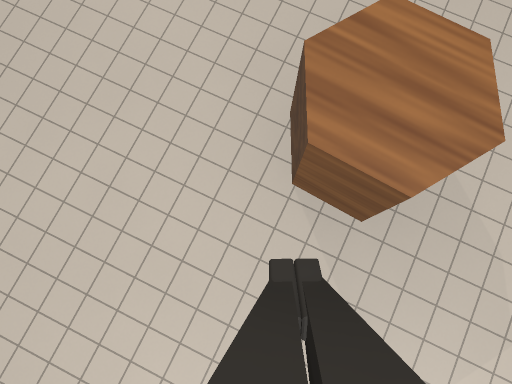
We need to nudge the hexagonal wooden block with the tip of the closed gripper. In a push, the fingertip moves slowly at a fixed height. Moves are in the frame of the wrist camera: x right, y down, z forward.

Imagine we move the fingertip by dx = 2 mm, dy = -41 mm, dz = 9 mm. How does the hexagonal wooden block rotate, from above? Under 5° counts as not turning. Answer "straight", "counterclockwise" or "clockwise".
clockwise

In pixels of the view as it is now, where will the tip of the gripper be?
(296, 129)

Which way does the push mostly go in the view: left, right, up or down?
up

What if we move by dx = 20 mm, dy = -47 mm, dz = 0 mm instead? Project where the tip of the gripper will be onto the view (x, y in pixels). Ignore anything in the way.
(363, 105)
